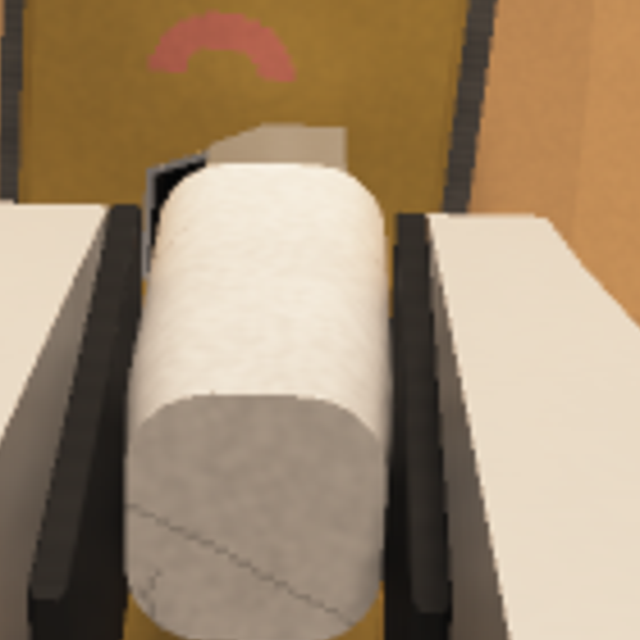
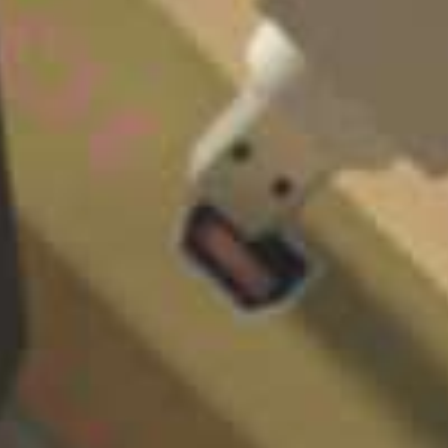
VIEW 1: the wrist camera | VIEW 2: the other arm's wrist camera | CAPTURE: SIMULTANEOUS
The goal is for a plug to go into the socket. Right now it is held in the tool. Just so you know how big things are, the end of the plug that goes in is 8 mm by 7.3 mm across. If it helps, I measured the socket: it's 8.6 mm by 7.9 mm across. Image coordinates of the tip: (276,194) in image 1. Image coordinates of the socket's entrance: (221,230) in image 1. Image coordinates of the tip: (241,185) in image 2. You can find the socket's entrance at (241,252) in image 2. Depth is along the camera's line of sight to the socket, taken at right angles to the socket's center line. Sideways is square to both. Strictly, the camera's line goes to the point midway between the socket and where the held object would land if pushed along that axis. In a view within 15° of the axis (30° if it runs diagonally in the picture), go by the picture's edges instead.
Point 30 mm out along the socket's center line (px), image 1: (190,493)
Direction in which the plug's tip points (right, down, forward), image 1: [0.05, -0.47, 0.88]
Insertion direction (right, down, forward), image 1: [0.05, -0.50, 0.86]
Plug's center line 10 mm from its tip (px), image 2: (318,106)
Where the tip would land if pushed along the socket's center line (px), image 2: (228,197)
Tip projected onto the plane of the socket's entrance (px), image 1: (276,182)
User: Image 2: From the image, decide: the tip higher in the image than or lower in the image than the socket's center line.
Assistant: Higher
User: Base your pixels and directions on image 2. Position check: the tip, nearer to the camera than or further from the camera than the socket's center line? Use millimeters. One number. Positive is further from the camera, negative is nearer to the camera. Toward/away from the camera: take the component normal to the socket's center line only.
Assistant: +2.7
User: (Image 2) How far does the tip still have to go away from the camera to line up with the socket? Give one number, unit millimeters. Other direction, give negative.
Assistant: -2.7
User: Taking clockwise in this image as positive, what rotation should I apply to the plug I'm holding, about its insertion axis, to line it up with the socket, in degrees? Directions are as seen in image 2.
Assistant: +3.6°
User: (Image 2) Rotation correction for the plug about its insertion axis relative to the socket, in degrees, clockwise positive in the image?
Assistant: +3.6
